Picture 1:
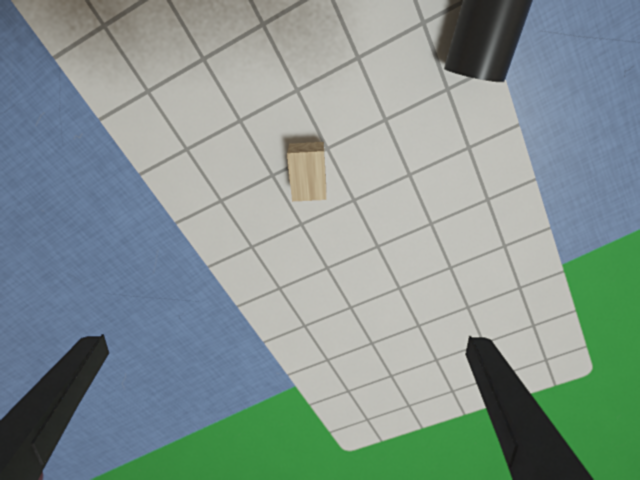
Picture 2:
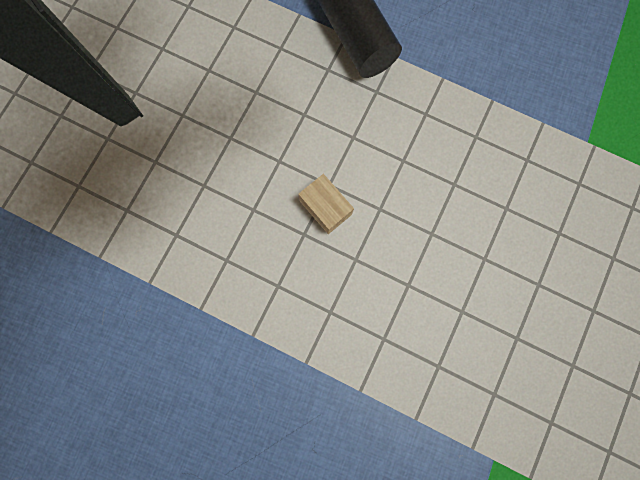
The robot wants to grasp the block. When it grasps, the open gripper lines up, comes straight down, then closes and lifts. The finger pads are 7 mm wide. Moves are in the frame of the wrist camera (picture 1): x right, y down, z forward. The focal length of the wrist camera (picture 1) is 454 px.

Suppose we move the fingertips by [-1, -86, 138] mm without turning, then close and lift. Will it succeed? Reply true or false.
false
